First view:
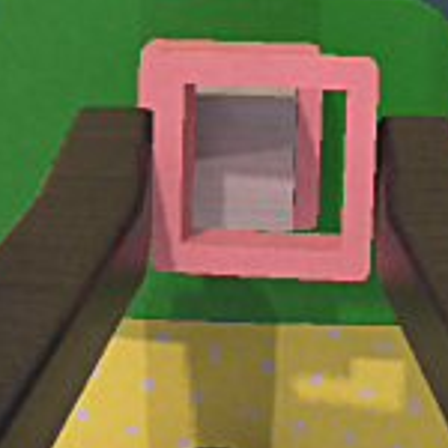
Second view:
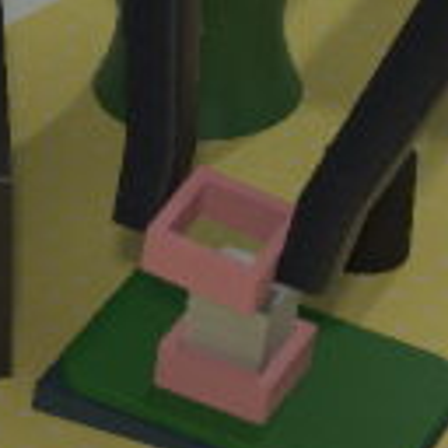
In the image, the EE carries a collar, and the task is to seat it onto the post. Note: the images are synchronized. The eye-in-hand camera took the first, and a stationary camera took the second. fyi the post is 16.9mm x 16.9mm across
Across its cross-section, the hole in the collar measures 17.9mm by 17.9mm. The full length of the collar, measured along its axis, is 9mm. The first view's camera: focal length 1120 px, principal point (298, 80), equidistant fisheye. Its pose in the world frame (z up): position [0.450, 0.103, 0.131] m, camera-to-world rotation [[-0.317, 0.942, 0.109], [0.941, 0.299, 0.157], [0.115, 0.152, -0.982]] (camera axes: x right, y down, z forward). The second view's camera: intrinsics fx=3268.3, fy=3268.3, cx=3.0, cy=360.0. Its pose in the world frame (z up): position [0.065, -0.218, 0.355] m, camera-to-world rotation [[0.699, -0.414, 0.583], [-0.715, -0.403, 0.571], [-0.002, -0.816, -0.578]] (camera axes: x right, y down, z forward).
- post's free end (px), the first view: (225, 163)
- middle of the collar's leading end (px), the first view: (269, 156)
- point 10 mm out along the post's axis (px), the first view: (221, 182)
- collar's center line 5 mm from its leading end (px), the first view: (265, 162)
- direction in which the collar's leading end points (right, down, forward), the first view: [0.05, -0.06, 1.00]
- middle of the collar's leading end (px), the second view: (220, 257)
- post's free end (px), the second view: (246, 279)
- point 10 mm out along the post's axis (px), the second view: (253, 238)
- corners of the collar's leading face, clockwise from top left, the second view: (192, 199), (303, 247), (250, 318), (137, 268)
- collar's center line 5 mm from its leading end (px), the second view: (224, 238)
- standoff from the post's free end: 4 mm
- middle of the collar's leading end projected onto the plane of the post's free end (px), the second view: (218, 275)
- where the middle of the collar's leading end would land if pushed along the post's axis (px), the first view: (269, 149)

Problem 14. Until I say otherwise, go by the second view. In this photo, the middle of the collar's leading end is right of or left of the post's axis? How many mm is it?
6 mm left

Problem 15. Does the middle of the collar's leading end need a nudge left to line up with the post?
no

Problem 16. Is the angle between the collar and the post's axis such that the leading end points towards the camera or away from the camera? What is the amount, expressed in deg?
6 degrees away

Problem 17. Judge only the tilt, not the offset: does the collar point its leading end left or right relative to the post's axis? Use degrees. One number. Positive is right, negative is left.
-3

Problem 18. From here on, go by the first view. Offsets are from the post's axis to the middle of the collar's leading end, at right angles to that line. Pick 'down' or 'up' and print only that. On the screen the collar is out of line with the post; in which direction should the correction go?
down

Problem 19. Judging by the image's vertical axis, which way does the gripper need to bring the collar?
Down
